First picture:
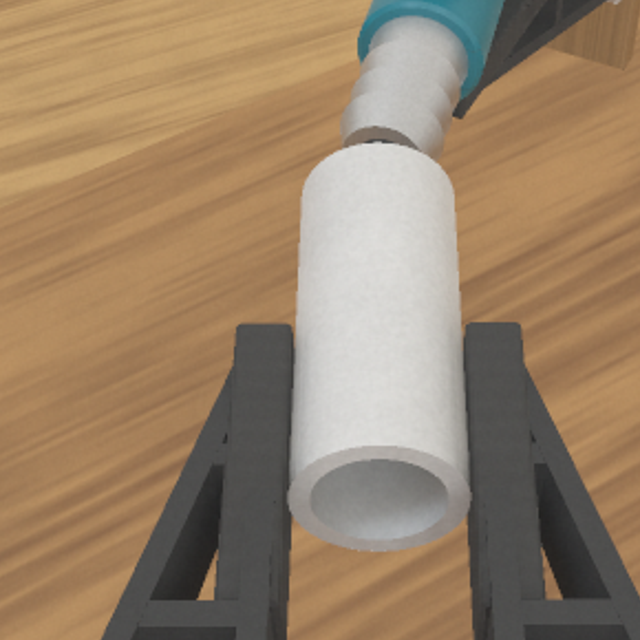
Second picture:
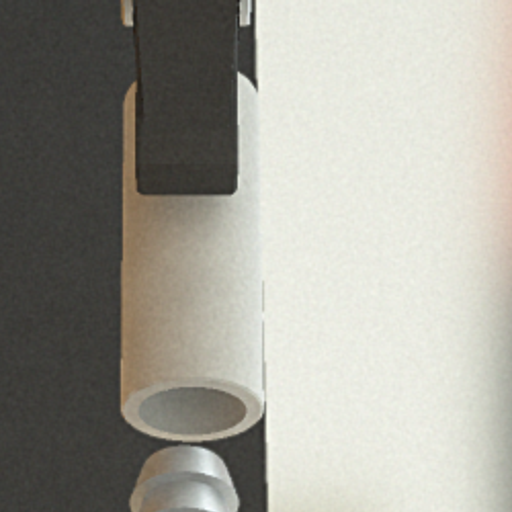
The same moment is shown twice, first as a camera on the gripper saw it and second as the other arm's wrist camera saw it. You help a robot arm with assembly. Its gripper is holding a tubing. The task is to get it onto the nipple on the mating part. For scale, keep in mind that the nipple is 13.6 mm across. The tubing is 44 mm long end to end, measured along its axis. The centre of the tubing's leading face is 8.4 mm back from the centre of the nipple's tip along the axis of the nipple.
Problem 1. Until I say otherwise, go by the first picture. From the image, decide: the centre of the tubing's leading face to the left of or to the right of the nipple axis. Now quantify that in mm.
Right, 1.1 mm
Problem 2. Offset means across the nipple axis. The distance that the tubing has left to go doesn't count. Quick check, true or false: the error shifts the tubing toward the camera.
True
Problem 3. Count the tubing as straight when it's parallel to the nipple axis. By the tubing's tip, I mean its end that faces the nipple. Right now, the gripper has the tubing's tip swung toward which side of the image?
Left
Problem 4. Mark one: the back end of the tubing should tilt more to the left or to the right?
left
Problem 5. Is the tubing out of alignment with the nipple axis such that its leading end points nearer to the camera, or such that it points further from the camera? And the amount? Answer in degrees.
Further, 3.5°
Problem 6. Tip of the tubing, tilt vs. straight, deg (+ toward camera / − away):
-3.5°
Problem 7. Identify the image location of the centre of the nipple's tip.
(382,160)
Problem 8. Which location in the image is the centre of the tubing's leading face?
(378,200)
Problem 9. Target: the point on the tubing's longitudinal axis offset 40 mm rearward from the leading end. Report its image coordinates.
(379,468)
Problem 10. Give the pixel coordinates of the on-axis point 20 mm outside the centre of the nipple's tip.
(343,271)
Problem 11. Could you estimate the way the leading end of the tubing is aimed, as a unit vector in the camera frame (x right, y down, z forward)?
[0.00, -0.77, 0.63]
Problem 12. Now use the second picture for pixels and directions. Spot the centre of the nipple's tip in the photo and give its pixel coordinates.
(184,471)
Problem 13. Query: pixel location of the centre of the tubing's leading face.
(192,412)
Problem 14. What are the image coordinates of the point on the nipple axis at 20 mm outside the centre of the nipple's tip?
(184,348)
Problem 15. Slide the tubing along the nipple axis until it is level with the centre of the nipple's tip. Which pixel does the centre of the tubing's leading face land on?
(192,465)
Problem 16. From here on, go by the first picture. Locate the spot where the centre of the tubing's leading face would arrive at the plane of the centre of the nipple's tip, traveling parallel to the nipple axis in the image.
(393,155)
